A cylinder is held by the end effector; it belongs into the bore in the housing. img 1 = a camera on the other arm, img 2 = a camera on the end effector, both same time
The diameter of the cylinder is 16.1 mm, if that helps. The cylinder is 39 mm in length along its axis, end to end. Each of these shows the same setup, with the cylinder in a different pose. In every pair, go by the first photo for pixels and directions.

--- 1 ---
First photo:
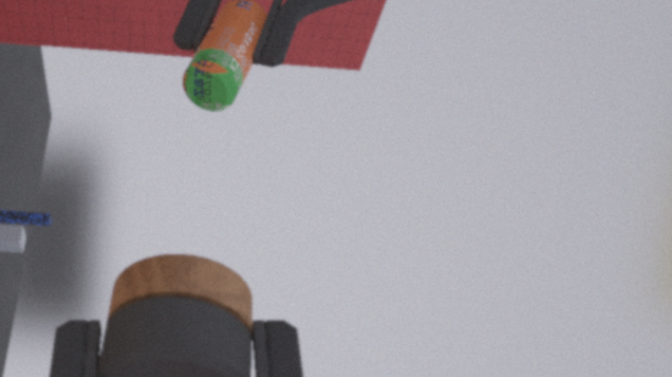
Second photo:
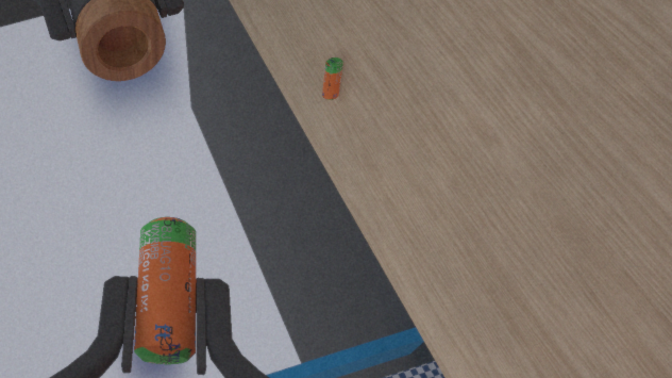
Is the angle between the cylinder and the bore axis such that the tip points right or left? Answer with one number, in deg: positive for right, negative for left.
-15

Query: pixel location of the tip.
(206, 91)

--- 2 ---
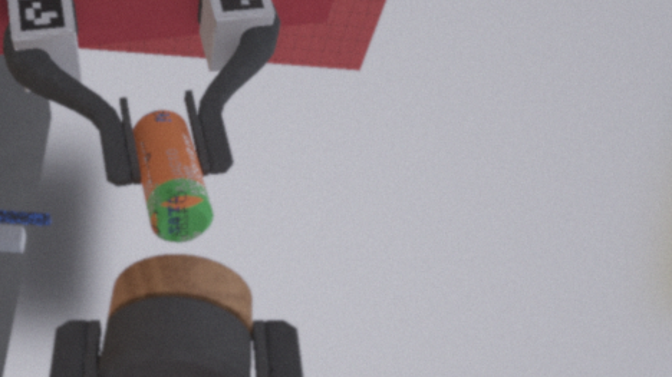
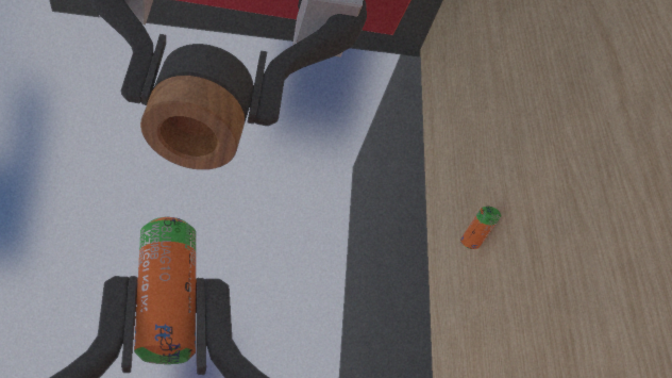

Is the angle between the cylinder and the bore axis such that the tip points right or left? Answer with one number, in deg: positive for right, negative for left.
15

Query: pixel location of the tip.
(183, 225)

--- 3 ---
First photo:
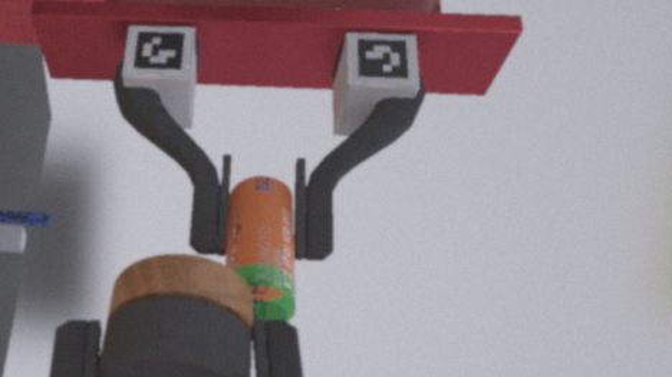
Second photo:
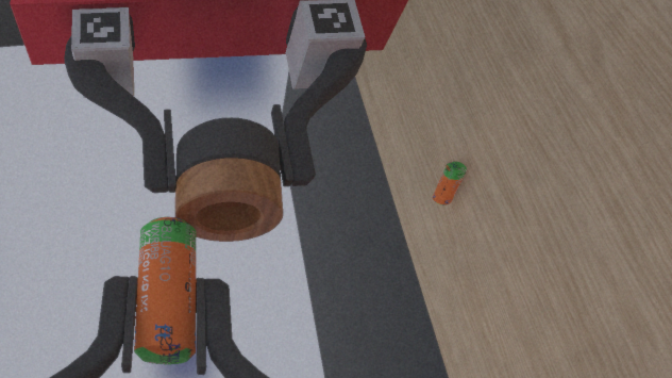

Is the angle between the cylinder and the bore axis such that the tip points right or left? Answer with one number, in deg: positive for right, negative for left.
0

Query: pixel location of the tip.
(259, 316)
